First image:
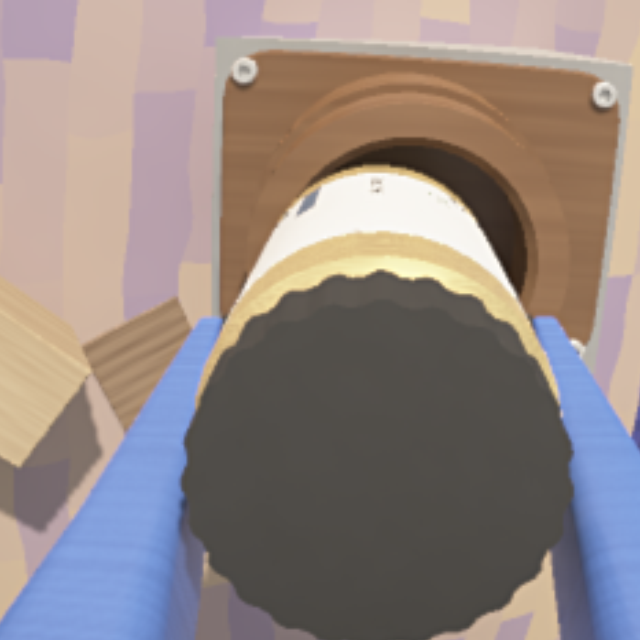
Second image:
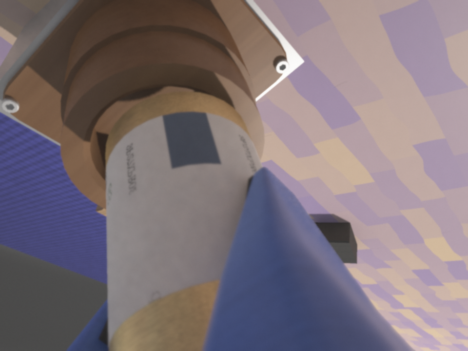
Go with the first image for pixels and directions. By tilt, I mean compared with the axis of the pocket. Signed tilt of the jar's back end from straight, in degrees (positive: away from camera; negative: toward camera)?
-3°
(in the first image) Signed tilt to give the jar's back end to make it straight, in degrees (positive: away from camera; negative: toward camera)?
+3°
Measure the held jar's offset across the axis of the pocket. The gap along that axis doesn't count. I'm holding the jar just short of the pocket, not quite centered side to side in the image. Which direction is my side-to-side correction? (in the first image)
Rightward.
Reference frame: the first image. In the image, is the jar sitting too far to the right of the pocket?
No
